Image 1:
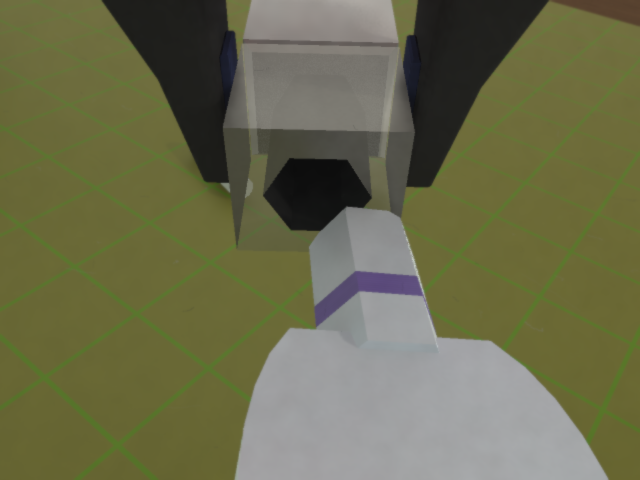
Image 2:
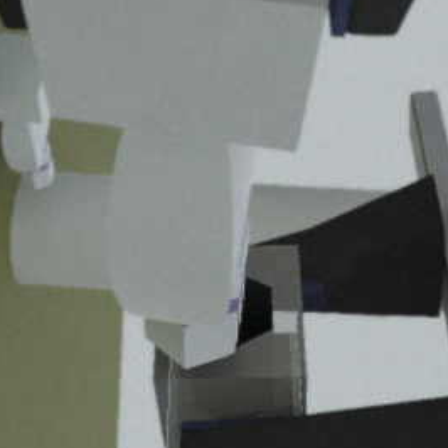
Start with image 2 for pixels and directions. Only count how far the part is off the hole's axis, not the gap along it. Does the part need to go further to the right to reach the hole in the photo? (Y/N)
Y
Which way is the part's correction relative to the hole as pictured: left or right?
Right
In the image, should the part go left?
No
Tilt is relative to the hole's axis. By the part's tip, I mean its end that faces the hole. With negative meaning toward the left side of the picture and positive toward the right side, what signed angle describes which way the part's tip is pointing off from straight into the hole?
-4°
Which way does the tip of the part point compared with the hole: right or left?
Left
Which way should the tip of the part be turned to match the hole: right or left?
Right
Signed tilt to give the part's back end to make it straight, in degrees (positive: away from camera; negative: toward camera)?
+5°
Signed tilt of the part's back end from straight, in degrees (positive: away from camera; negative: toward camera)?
-5°
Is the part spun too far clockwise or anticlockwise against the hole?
clockwise
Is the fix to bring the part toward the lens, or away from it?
Away from the lens, 6 mm.
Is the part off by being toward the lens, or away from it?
Toward the lens, 6 mm.
